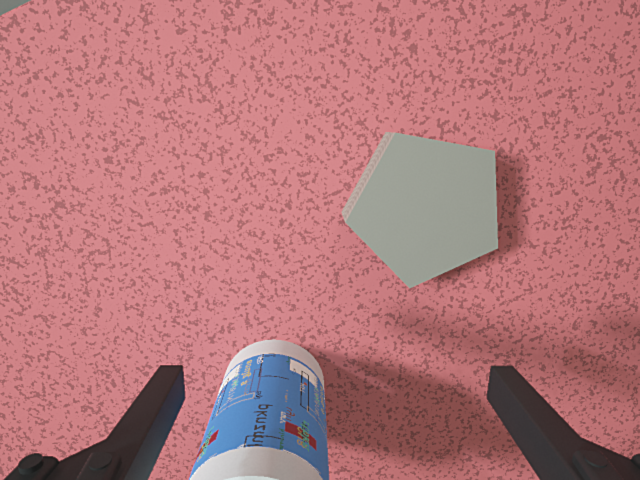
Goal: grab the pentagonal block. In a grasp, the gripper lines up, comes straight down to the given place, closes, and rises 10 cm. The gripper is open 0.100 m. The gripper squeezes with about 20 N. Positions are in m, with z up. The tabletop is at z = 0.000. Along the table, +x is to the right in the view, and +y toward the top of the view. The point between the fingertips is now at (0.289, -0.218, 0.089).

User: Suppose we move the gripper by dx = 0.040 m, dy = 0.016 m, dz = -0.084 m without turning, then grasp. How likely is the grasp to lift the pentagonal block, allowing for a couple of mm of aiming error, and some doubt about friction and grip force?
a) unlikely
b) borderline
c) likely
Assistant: a
